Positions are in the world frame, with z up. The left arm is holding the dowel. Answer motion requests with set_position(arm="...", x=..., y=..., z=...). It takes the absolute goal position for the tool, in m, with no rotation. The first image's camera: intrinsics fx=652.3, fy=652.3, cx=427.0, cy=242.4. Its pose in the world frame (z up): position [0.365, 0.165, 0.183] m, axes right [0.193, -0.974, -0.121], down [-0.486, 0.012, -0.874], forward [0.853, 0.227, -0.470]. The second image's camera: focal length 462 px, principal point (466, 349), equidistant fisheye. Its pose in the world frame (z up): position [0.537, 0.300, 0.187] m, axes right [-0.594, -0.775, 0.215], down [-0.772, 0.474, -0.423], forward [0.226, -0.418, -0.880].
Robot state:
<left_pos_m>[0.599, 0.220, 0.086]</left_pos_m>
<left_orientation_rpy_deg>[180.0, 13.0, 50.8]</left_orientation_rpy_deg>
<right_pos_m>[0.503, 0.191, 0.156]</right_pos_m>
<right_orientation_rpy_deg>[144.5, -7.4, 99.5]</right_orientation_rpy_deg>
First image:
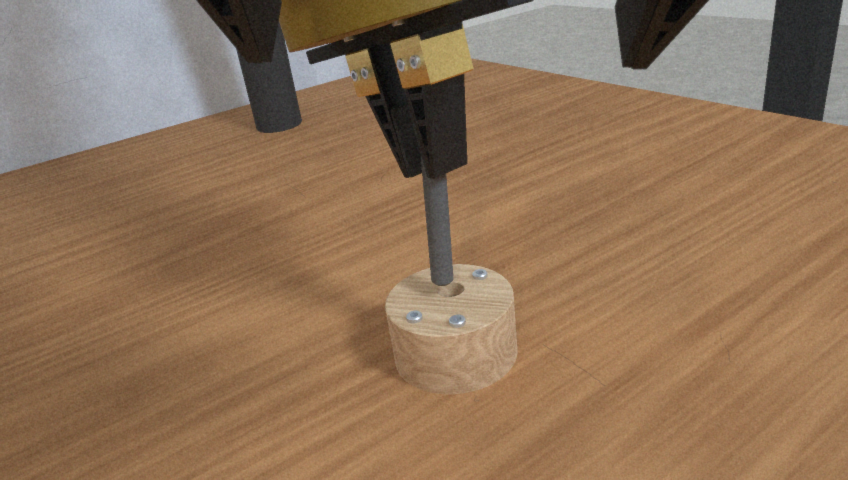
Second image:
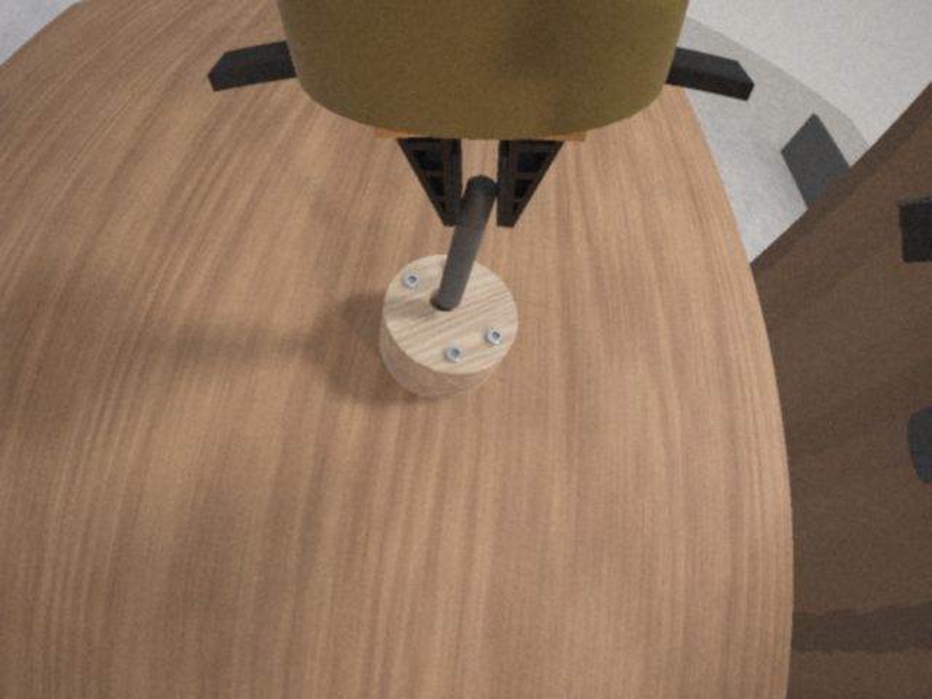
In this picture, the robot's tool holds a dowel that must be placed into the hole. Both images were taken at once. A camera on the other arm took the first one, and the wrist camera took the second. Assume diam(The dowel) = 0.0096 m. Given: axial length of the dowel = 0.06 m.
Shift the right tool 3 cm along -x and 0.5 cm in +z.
set_position(arm="right", x=0.473, y=0.191, z=0.161)
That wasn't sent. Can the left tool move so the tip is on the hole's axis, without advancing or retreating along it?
set_position(arm="left", x=0.603, y=0.218, z=0.086)
